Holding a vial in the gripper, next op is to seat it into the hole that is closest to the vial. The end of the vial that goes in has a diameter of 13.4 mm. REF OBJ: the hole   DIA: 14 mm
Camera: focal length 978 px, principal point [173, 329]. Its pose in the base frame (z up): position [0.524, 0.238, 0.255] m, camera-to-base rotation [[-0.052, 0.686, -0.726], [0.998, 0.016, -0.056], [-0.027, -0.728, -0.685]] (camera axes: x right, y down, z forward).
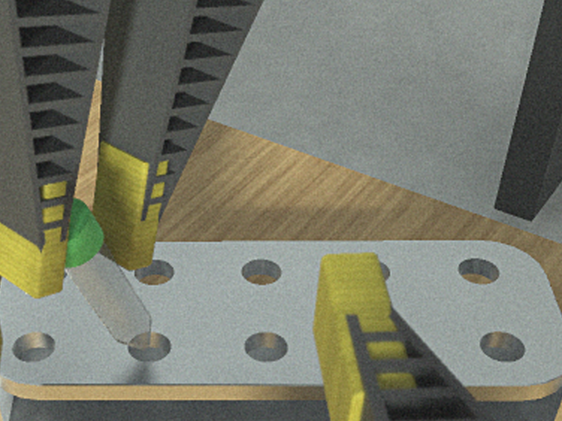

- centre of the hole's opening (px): [149, 346]
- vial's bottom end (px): [144, 345]
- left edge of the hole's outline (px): [127, 348]
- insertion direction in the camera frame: [0.03, 0.73, 0.69]
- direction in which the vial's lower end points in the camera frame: [0.33, 0.53, 0.78]
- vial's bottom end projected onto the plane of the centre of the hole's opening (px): [145, 355]
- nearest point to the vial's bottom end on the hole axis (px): [148, 337]
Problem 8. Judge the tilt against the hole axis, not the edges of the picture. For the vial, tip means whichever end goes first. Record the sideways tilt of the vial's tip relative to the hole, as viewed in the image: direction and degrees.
Right, 18°
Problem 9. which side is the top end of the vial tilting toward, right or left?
left
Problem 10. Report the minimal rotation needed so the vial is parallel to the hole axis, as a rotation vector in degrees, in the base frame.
[-17, -13, 0]
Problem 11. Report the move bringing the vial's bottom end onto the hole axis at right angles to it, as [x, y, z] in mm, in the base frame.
[-3.8, 1.0, 0.0]
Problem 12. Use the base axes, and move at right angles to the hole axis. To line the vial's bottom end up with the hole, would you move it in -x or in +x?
-x
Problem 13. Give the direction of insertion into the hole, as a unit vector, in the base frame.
[0.00, 0.00, -1.00]
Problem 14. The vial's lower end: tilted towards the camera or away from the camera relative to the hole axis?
away
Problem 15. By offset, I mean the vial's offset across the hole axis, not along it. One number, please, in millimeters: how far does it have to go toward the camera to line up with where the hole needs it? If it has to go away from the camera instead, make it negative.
-3.7 mm
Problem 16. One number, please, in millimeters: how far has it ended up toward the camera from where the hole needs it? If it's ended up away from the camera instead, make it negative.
+3.7 mm
